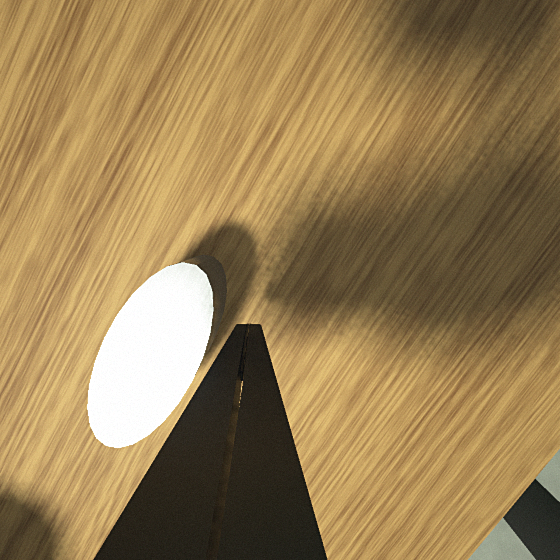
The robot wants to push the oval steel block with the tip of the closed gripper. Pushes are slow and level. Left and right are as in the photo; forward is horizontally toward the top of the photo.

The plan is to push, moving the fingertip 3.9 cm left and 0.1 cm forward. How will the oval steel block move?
It slides, and turns counterclockwise by about 25° (seen from above).

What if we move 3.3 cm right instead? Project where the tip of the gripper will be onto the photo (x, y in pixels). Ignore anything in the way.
[327, 327]

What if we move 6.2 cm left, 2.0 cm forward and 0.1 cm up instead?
[93, 280]

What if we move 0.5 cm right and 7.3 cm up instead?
[241, 454]
